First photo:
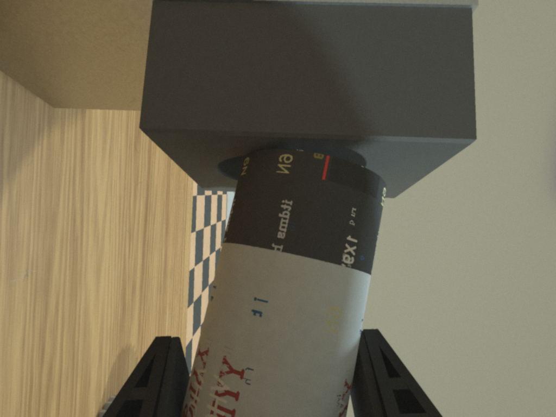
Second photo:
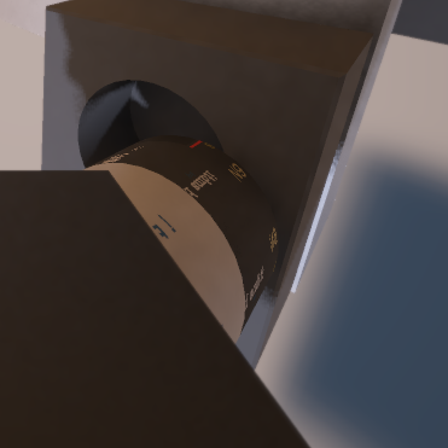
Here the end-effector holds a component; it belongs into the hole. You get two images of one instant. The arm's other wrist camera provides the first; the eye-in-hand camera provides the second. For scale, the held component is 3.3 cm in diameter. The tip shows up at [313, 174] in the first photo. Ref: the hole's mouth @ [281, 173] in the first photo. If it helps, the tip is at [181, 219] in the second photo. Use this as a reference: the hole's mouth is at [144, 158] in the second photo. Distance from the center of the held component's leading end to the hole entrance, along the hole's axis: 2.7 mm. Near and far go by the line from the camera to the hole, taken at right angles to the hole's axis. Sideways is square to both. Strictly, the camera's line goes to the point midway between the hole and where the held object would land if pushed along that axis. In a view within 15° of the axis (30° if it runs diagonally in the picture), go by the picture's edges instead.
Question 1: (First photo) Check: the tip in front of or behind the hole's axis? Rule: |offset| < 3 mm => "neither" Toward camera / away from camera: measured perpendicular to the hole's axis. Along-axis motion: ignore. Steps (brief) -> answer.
The first photo: tip at [313, 174], hole at [281, 173]
The second photo: tip at [181, 219], hole at [144, 158]
Let g be the gap along the axis, d the offset away from the first photo's camera, and s the offset to the right in the first photo
s ≈ 7.7 mm
In the first photo it looks 0.0 mm out along the axis: 0.97 g + 0.24 d - 0.01 s = 0.0
In the second photo it looks 13.0 mm across the axis (down is positive): -0.82 d + 0.57 s = 13.0
Solving: g = 2.7 mm, d = -10.5 mm
So: In front
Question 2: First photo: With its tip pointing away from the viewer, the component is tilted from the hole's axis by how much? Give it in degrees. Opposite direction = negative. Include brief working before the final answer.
If it were straight, the component would be seen about 76° from end-on
It's seen about 74° from end-on
Its rear end leans 76 - 74 = 2° toward the viewer, so its tip points away from the viewer
So: 2
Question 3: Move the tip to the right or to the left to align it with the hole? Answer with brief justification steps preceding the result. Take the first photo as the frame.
Tip at [313, 174], hole at [281, 173]
Gap along the axis ≈ 2.7 mm
Pushed straight in, it lands at [314, 163]
Its miss has a component of 31.6 px to the right
Scale that way ≈ 4.1 px/mm
Offset = 31.6 / 4.1 = 7.7 mm
So: Left
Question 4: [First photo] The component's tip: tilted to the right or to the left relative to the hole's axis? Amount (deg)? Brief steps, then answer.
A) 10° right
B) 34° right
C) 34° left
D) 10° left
Tip at [313, 174]
50 mm back along its center line: [265, 402]
If it were straight, that would be at [305, 406]
The difference has a component of 40.3 px to the left
At about 4.79 px/mm, that's 40.3 / 4.79 = 8.4 mm
Its rear end leans asin(8.4 / 50) = 10° that way, so its tip points to the right
So: A
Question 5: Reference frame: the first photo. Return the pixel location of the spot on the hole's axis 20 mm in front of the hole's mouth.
[278, 251]
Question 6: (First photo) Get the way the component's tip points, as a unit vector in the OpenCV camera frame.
[0.21, -0.96, 0.17]
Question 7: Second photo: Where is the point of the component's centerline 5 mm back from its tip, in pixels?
[171, 229]
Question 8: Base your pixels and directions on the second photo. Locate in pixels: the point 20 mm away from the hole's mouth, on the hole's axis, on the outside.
[86, 204]
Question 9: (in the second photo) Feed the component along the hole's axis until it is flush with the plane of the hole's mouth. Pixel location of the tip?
[188, 212]
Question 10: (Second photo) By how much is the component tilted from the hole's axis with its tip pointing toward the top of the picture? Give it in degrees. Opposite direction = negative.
-4
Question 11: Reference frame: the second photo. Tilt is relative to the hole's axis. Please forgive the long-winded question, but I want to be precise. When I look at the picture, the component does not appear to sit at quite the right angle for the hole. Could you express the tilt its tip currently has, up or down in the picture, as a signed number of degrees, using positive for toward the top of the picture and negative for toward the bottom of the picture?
-4°
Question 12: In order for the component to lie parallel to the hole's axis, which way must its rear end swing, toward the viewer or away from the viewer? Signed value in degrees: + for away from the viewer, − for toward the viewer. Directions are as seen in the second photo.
9
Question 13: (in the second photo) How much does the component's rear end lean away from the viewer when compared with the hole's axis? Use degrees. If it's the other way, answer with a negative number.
-9
